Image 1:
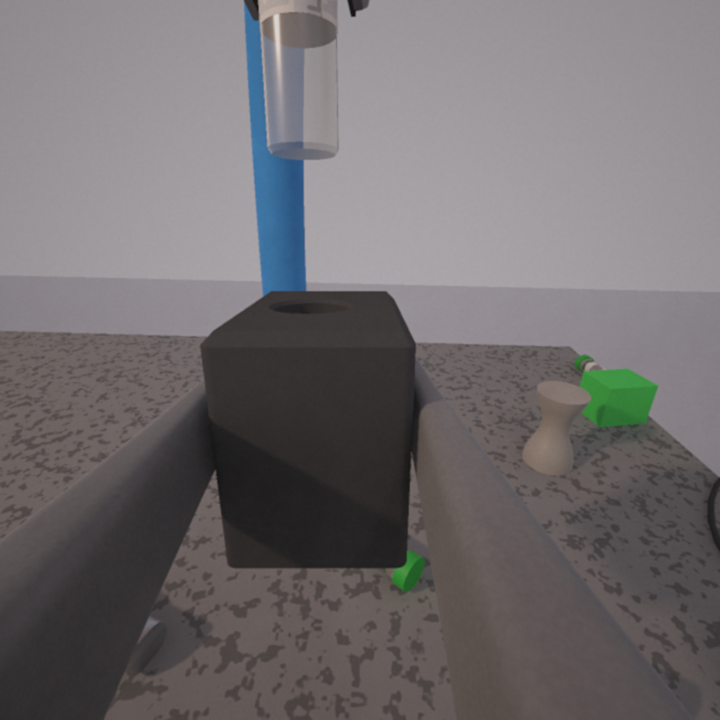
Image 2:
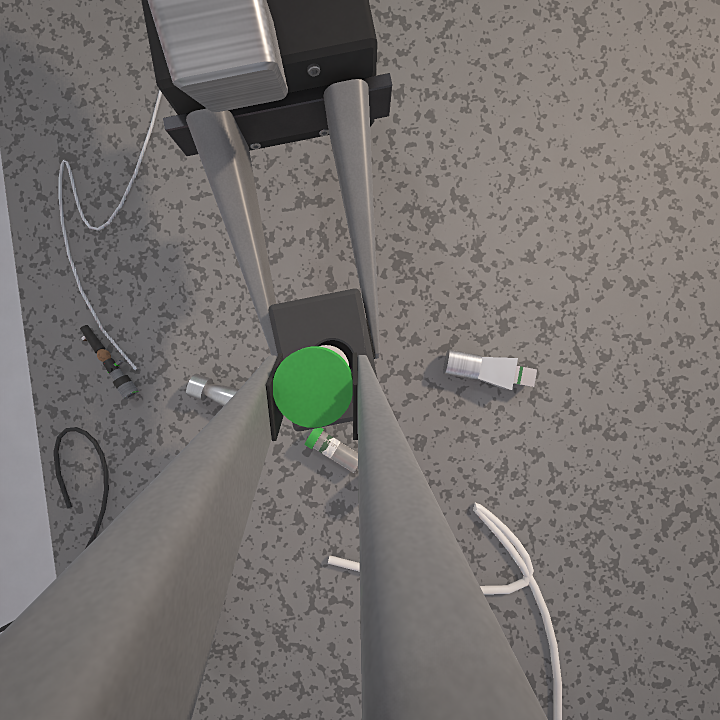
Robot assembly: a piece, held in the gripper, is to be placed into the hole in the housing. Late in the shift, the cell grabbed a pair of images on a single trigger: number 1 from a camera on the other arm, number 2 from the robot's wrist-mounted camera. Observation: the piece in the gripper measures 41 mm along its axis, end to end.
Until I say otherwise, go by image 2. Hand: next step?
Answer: It's lined up and straight, so slide it straight in.
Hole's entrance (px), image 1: (310, 305)
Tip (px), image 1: (304, 154)
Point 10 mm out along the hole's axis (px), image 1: (309, 259)
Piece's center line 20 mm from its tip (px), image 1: (299, 33)
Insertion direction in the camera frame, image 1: [0.00, 0.95, 0.30]
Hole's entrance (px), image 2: (332, 361)
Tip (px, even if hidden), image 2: (326, 367)
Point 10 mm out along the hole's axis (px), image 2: (330, 364)
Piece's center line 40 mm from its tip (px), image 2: (313, 387)
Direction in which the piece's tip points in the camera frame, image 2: [-0.01, -0.08, 1.00]
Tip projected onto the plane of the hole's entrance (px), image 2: (332, 359)
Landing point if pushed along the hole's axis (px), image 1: (309, 306)
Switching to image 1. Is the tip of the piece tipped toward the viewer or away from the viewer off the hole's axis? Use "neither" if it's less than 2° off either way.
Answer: neither
